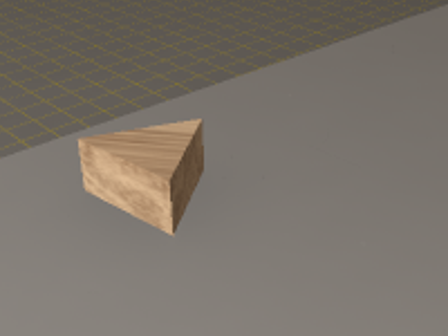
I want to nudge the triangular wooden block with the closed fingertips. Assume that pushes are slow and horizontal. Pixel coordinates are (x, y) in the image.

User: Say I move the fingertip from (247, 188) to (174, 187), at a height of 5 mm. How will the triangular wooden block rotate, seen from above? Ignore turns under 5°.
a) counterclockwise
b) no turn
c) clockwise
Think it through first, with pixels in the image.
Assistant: In the image, it goes mostly left.
The center of mass is at (151, 171). Projected to the push's height, it's at (153, 186).
The push's line passes through the center of mass.
Pushing left, through the center of mass, slides it with almost no turn.
Answer: b
